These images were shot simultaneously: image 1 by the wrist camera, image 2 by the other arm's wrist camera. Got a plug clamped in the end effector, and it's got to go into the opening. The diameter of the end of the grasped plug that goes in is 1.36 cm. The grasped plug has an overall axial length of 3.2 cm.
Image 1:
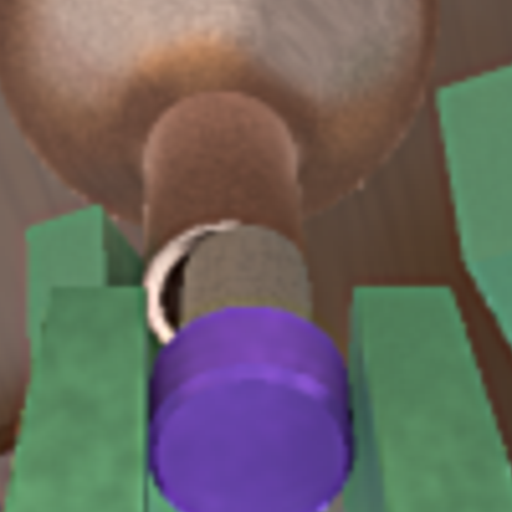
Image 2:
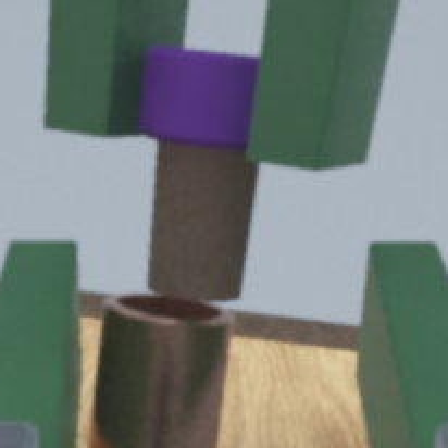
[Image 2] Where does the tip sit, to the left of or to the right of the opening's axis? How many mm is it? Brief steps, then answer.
Tip at (193, 292), opening at (169, 306)
Gap along the axis ≈ 1.9 mm
Pushed straight in, it lands at (192, 305)
Its miss has a component of 22.6 px right
Scale that way ≈ 7.5 px/mm
Offset = 22.6 / 7.5 = 3.0 mm
So: 3.0 mm right
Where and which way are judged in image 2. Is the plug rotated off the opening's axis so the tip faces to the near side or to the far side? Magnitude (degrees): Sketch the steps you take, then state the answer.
If it were straight, the plug would be seen about 79° from end-on
It's seen about 80° from end-on
Its tail end leans 80 - 79 = 1° to the far side, so its tip points to the near side
So: 1° to the near side
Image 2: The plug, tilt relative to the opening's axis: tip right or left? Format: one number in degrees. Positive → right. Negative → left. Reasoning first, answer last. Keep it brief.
Tip at (193, 292)
30 mm back along its center line: (218, 64)
If it were straight, that would be at (221, 64)
The difference has a component of 3.4 px left
At about 7.76 px/mm, that's 3.4 / 7.76 = 0.4 mm
Its tail end leans asin(0.4 / 30) = 1° that way, so its tip points right
So: +1
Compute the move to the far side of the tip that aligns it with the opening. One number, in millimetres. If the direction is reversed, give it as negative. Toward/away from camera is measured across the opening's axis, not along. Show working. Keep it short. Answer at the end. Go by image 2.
Image 2: tip at (193, 292), opening at (169, 306)
Image 1: tip at (245, 279), opening at (226, 299)
Let g be the gap along the axis, d the offset away from image 2's camera, and s the offset to the right in image 2
s ≈ 3.0 mm
In image 2 it looks 2.3 mm out along the axis: 0.98 g + 0.2 d = 2.3
In image 1 it looks -1.9 mm out along the axis: 0.52 g - 0.81 d - 0.27 s = -1.9
Solving: g = 1.8 mm, d = 2.5 mm
So: -2.5
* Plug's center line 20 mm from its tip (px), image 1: (248, 387)
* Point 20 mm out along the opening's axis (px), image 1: (231, 406)
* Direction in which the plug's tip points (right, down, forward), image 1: [0.01, -0.58, 0.81]
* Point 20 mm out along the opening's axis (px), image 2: (187, 155)
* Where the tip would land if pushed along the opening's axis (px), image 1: (245, 270)
